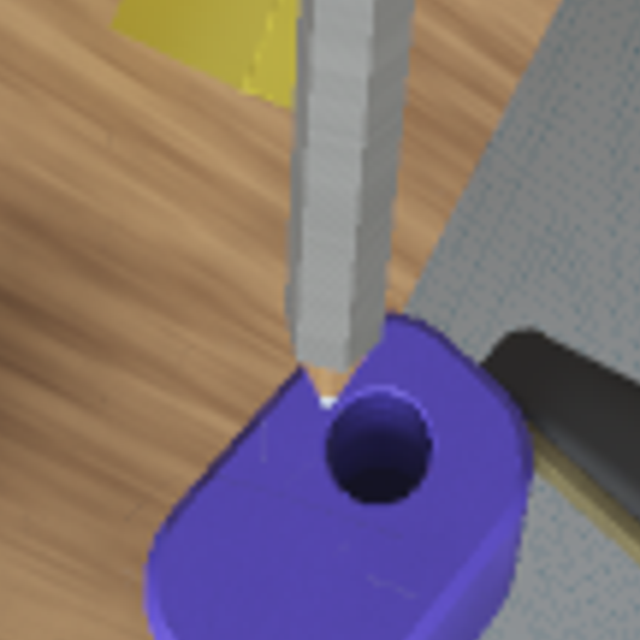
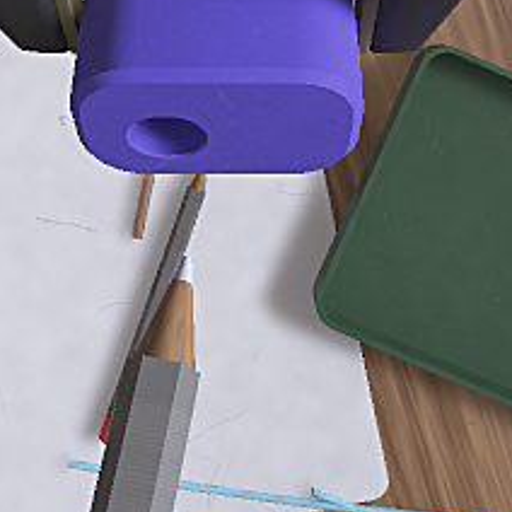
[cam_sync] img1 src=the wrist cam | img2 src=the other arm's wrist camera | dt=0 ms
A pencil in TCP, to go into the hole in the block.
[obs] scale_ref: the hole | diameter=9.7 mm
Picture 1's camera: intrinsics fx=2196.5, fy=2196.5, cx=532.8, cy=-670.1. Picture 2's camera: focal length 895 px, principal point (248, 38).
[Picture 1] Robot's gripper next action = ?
Tilt the pencil's rear end 3° to the left and 11° toward the bottom of the picture, pivoting on its leading end. Move the pencil 4.3 mm to the right. Then slide it straight in.

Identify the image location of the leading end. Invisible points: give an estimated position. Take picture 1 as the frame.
(327, 401)

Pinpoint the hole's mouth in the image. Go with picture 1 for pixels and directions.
(378, 446)

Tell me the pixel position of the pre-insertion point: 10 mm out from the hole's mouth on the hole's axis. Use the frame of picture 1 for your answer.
(378, 414)

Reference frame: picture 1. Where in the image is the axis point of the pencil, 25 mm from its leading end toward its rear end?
(338, 245)

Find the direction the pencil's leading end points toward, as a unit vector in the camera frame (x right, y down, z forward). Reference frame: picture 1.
[-0.09, 0.79, 0.60]

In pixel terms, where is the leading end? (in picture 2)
(187, 256)

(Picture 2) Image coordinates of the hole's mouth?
(167, 138)

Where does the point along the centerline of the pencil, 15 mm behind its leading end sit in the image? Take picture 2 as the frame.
(158, 388)

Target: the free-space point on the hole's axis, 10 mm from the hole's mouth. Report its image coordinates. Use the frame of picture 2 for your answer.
(162, 211)

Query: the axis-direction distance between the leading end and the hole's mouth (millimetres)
14.4

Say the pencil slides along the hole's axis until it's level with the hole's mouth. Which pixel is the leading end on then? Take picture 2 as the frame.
(192, 150)

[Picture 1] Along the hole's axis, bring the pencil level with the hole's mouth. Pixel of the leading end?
(331, 447)

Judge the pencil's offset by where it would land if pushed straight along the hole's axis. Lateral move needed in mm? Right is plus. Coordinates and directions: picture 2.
-3.2 mm

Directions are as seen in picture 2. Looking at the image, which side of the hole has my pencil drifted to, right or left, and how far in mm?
Right, 3.2 mm
